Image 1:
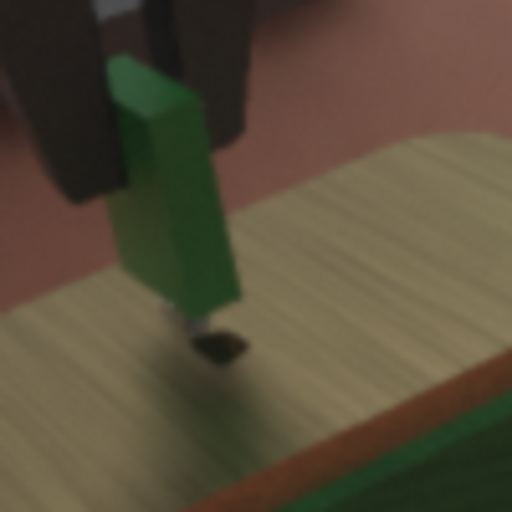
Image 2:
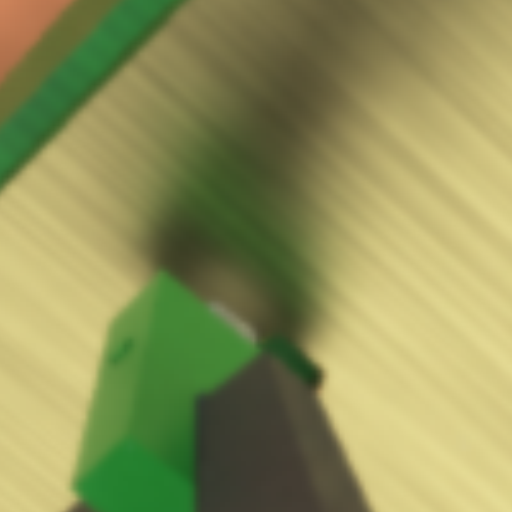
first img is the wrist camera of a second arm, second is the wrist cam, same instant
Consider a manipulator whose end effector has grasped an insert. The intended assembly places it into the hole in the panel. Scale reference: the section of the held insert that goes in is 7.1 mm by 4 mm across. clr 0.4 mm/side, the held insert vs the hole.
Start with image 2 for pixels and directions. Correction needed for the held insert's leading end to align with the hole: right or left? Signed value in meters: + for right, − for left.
0.0055
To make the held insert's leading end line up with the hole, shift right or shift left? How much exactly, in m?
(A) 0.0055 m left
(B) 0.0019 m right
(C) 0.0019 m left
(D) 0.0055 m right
D
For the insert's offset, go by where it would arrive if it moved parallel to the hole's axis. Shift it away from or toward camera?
Away
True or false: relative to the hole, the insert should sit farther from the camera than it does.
True
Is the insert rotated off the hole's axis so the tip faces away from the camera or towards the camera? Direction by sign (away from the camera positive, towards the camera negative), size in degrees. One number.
-1
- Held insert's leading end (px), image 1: [190, 325]
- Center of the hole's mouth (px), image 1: [221, 346]
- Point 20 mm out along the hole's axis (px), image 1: [185, 187]
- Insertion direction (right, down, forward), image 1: [0.18, 0.88, 0.44]
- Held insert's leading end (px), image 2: [222, 327]
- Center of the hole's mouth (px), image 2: [283, 372]
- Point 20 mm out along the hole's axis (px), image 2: [267, 501]
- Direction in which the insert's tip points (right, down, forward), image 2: [0.08, -0.53, 0.84]
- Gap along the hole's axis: 0.0002 m
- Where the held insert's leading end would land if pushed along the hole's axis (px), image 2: [222, 326]
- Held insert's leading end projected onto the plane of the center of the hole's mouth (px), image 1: [190, 327]
